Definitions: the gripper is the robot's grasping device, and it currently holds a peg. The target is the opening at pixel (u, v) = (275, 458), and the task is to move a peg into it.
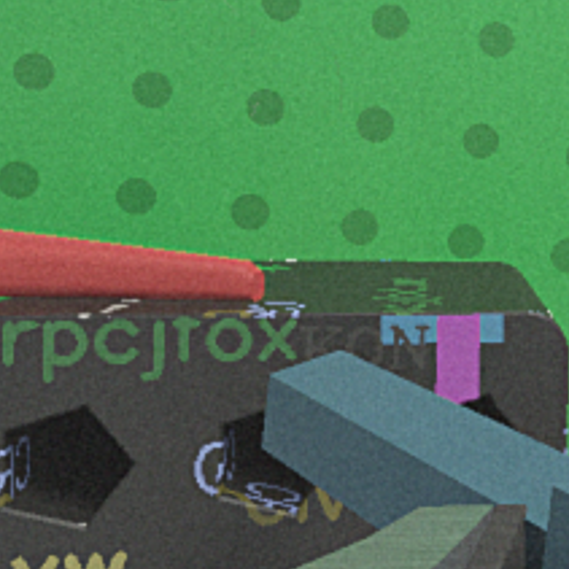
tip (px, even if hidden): [314, 406]
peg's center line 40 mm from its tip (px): [513, 520]
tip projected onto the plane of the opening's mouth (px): [324, 384]
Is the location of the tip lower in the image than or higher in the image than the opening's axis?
higher
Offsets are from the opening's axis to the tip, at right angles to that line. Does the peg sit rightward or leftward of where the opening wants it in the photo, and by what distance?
Rightward, 5.5 mm
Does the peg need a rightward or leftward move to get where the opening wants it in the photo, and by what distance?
Leftward, 5.5 mm
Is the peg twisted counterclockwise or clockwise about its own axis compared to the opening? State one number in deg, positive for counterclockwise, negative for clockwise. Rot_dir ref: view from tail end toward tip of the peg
-5
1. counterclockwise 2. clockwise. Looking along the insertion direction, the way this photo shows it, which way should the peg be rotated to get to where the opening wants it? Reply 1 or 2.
1
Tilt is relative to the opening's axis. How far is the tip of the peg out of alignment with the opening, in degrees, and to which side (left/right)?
28 degrees, left
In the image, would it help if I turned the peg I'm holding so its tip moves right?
Yes
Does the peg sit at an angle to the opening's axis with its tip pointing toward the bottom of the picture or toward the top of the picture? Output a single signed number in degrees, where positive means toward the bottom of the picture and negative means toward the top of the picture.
-4
